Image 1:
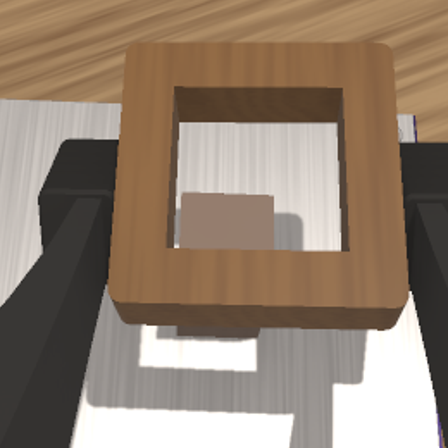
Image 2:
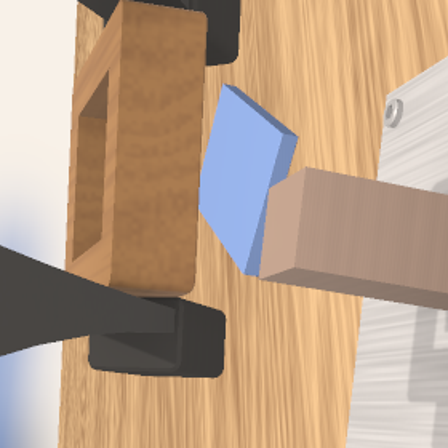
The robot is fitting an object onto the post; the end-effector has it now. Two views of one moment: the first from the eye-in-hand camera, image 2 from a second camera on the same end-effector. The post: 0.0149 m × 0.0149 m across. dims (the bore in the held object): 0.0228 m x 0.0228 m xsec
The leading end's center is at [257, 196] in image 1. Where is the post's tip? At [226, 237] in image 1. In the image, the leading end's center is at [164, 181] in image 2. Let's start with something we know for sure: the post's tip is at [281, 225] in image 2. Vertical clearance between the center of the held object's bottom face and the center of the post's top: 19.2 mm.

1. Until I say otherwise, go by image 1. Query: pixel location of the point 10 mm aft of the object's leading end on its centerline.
[257, 169]
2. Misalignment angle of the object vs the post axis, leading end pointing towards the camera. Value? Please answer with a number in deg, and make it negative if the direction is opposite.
-1
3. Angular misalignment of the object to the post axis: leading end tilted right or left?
Right
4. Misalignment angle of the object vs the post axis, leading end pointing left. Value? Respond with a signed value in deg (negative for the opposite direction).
-4
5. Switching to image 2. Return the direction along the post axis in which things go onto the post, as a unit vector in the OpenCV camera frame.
[0.96, 0.11, 0.26]
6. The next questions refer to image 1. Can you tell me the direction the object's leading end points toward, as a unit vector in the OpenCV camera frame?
[0.06, 0.47, 0.88]
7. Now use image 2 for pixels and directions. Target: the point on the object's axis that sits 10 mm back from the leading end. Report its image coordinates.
[98, 173]
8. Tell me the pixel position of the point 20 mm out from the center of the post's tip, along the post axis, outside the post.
[156, 203]
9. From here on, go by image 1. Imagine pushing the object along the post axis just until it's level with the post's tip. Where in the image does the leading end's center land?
[248, 241]
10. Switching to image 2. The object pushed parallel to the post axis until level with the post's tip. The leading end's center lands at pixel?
[284, 203]
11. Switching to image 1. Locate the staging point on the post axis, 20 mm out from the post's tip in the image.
[233, 190]
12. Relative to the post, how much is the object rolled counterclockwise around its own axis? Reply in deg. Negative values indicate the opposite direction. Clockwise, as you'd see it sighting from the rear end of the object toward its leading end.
0
